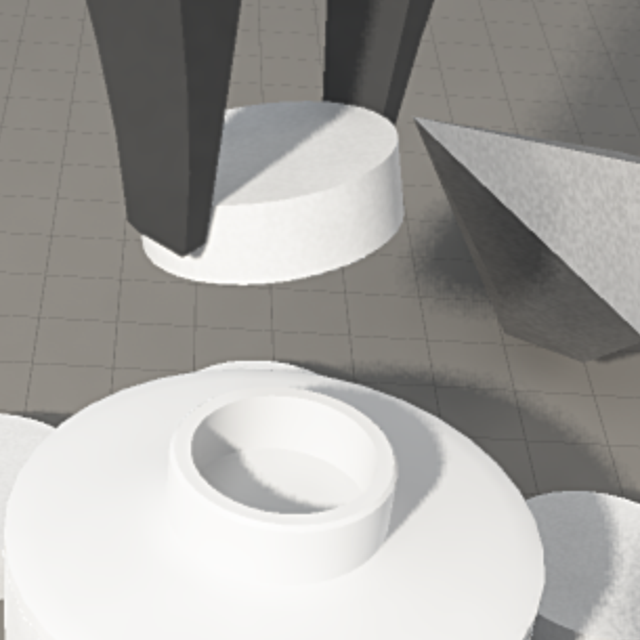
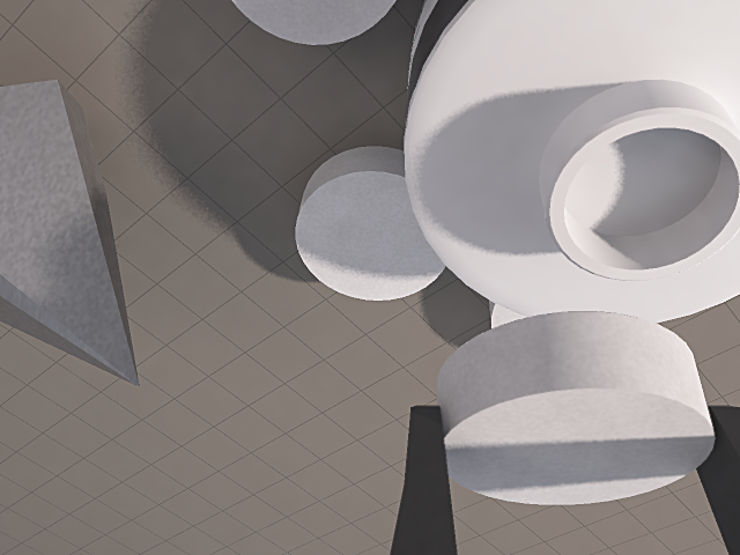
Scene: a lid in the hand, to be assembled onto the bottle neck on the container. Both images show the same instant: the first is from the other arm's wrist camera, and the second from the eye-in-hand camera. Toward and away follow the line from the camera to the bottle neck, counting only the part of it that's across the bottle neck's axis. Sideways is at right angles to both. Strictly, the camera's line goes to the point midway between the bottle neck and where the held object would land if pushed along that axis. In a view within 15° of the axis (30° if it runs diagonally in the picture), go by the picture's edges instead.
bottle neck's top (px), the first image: (284, 452)
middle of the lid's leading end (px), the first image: (272, 226)
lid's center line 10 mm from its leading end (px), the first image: (264, 160)
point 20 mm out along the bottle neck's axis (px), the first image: (298, 334)
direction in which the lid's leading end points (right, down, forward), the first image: [0.14, 0.84, 0.52]
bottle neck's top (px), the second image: (650, 203)
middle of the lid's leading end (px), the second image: (561, 382)
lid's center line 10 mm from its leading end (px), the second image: (570, 445)
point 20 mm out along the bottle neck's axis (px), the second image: (682, 284)
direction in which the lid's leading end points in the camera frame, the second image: [0.03, -0.79, 0.61]
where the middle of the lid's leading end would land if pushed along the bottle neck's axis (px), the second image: (544, 282)
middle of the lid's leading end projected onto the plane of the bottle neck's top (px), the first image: (258, 361)
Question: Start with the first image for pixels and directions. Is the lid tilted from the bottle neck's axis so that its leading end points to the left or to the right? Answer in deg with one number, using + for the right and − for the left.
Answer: 12
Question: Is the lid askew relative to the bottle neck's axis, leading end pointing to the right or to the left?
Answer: right
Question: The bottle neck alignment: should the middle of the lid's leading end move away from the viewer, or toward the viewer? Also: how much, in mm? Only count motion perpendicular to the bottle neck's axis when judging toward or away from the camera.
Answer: toward, 21.0 mm
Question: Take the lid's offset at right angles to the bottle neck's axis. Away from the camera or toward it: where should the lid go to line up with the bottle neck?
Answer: Toward it
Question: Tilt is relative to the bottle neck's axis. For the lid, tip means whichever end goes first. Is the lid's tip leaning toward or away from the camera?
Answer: It's leaning toward the camera.
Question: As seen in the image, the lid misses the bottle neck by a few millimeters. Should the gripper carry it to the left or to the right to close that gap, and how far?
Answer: To the right, 5.2 mm
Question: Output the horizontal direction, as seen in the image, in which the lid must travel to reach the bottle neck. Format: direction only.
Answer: right
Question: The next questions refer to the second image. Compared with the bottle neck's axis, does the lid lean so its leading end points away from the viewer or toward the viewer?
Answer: toward
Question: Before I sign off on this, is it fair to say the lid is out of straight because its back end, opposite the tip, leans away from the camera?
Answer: Yes
